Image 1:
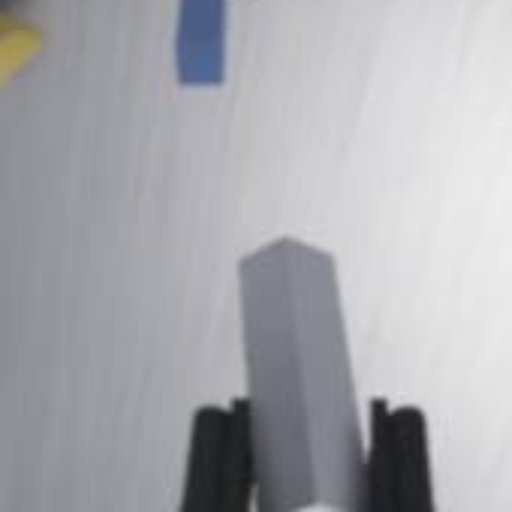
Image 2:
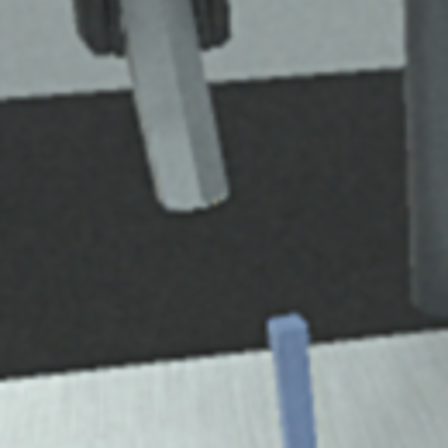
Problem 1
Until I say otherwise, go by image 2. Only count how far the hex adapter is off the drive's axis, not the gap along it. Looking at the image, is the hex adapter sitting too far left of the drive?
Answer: Yes
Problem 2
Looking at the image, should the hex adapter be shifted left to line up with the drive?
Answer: No
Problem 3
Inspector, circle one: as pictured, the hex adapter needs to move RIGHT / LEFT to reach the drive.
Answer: Right
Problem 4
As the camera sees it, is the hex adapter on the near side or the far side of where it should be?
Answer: the far side
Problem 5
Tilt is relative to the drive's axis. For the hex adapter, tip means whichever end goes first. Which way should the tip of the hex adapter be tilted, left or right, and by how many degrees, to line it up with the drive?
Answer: Left, 4.0 degrees
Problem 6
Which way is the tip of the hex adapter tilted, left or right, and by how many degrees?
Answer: Right, 4.0 degrees
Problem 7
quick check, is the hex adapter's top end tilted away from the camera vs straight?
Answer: yes
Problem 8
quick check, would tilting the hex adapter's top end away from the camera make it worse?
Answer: yes
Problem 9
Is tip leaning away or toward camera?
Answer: toward
